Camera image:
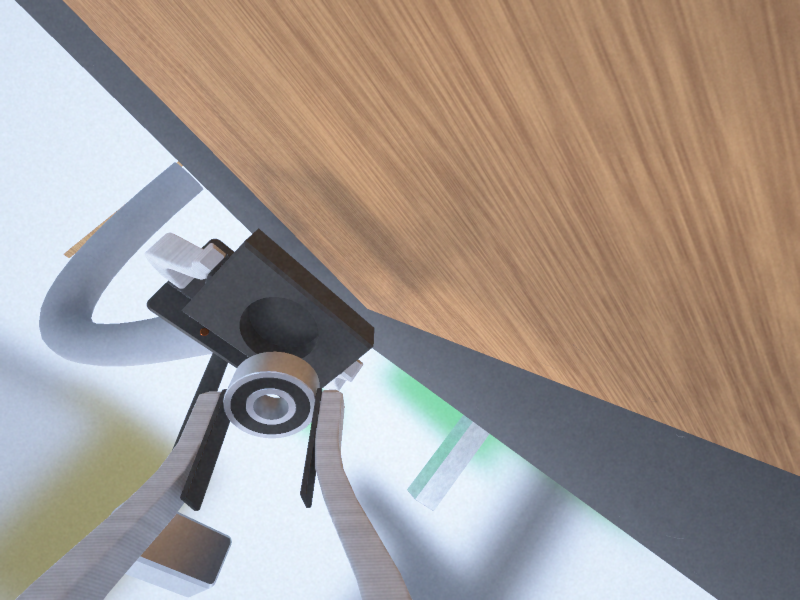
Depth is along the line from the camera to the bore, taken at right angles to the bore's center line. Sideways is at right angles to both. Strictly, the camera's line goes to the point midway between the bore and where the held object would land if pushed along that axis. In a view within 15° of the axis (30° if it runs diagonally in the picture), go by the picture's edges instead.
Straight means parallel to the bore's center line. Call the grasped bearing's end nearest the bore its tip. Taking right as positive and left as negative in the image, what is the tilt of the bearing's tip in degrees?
-5°

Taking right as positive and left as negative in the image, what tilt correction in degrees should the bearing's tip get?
5°

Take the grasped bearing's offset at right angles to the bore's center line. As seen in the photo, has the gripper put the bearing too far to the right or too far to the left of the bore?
It has put it too far to the right.

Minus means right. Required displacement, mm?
7 mm

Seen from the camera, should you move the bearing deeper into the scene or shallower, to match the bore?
Shallower

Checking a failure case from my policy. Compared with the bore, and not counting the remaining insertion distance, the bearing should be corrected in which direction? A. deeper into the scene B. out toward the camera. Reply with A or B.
B
